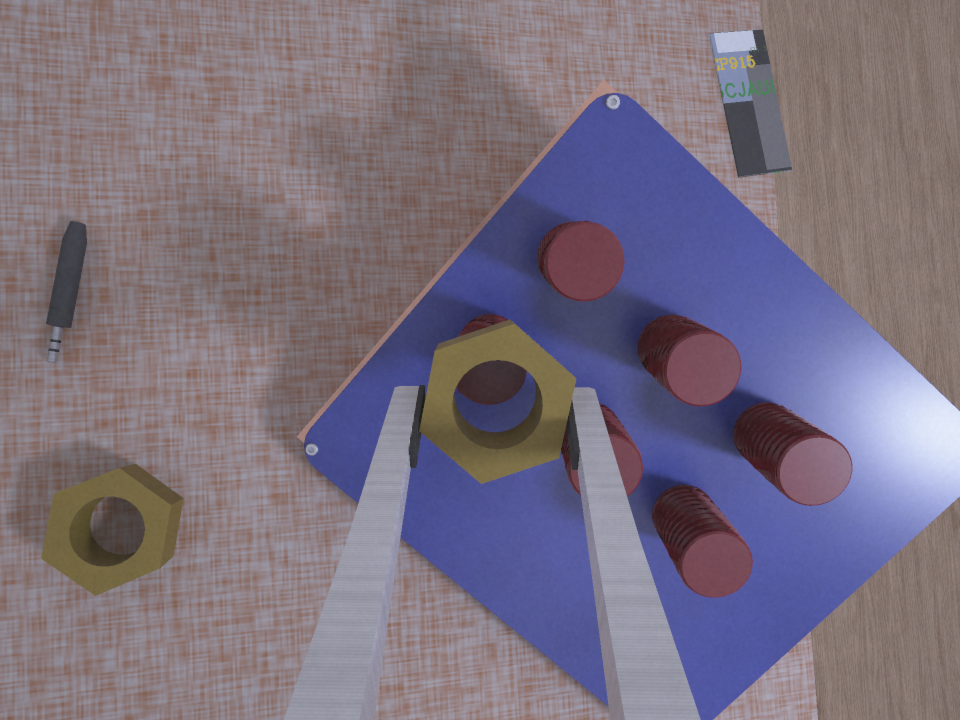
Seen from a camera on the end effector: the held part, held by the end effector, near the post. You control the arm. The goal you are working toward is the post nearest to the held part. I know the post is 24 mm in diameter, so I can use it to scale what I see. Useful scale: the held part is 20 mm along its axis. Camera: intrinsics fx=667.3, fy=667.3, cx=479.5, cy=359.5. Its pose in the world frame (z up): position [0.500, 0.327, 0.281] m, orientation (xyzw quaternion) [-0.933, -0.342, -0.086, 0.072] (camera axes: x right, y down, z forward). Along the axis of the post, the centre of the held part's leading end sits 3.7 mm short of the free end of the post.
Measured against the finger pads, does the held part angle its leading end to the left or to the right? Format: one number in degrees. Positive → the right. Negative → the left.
-2

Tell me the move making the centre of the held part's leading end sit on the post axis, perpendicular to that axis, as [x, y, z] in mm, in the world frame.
[-5.6, 3.4, 1.3]

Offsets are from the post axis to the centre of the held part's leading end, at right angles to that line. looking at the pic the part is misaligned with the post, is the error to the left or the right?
to the right

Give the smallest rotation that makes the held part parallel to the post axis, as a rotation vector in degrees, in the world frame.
[5, 1, 1]

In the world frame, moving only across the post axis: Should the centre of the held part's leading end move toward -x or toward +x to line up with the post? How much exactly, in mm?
-x, 5.6 mm

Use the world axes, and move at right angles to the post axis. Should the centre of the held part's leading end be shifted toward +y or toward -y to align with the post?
+y

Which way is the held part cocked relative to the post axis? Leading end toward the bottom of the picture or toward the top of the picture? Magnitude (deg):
Down, 4°

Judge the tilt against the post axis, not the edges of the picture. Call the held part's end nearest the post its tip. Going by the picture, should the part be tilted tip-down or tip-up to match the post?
tip-up

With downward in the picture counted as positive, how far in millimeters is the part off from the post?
+6.5 mm

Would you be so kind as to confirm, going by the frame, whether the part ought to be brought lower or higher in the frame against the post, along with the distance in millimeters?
Higher, 6.5 mm

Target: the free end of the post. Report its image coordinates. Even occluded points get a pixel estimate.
[489, 368]

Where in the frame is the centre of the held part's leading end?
[495, 392]

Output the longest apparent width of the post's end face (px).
72 px

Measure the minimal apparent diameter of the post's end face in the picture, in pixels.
70 px

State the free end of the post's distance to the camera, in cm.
20.1 cm

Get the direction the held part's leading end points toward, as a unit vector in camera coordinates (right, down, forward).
[-0.01, -0.12, 0.99]

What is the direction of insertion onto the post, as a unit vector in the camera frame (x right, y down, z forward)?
[0.02, -0.19, 0.98]

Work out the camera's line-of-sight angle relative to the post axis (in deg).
12°

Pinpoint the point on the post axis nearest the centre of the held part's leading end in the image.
[488, 371]

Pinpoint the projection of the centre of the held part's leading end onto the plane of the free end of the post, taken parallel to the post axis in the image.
[495, 389]
